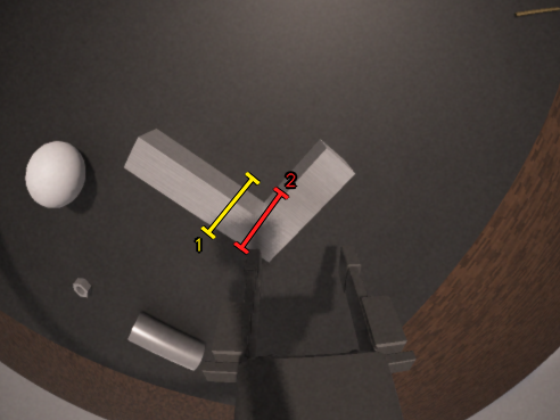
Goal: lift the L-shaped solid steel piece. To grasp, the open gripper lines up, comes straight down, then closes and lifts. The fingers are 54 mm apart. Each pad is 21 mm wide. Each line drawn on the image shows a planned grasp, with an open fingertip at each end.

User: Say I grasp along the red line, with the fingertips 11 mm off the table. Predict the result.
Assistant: A finger hits the L-shaped solid steel piece on the way in.
